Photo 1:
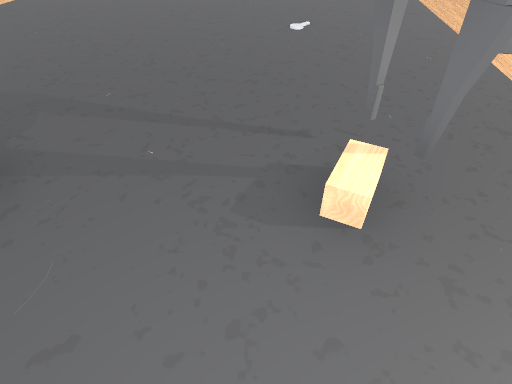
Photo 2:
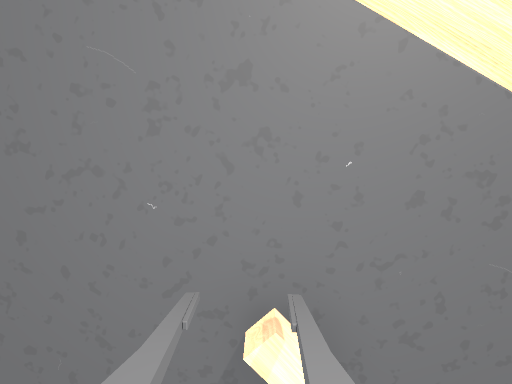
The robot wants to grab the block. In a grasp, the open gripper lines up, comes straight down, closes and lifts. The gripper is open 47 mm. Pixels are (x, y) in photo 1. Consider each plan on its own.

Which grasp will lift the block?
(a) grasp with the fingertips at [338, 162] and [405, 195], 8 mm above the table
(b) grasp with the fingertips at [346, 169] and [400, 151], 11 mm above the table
(a)

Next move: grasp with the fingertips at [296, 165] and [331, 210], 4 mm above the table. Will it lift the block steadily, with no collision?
No

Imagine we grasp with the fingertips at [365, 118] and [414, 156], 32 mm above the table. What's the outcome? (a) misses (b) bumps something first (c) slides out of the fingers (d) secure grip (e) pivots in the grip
a

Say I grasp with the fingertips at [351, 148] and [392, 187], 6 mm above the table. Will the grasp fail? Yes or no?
Yes

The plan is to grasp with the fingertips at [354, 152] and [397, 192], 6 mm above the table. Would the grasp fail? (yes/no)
yes

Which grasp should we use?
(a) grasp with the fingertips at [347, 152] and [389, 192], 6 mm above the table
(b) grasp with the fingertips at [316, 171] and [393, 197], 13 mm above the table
(b)
